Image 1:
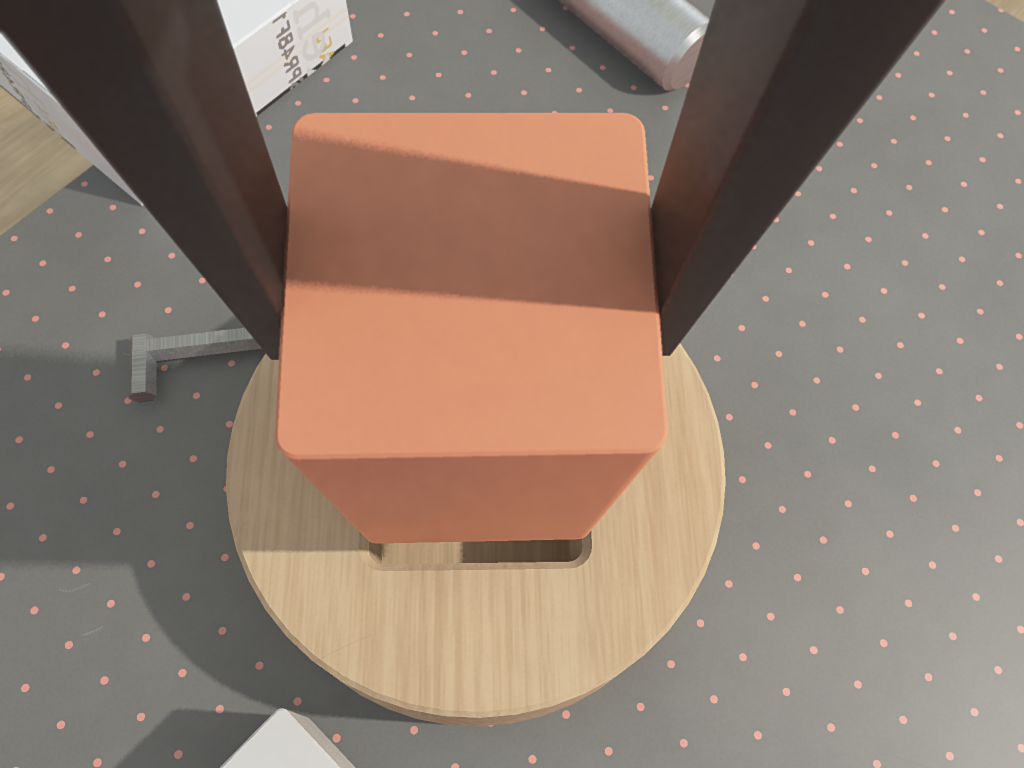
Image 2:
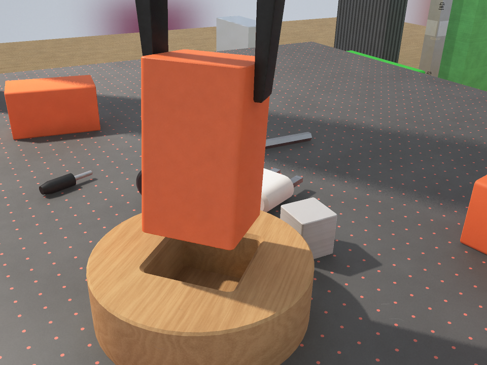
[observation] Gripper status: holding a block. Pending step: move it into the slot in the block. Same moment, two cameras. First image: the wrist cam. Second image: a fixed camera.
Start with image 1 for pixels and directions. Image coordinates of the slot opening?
(475, 458)

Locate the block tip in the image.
(476, 430)

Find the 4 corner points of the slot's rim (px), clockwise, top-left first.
(376, 365), (573, 364), (584, 559), (367, 562)

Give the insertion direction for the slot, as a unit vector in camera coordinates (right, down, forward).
[-0.04, 0.40, 0.91]

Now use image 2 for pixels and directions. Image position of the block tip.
(203, 222)

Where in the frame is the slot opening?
(204, 252)

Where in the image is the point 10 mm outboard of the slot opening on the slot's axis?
(204, 236)

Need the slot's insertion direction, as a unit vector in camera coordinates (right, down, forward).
[-0.02, 0.89, 0.45]

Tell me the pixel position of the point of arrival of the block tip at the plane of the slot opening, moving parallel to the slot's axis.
(204, 252)

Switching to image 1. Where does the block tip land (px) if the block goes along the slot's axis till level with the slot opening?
(476, 459)

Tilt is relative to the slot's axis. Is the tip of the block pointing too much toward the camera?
No

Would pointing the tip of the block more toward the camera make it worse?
No
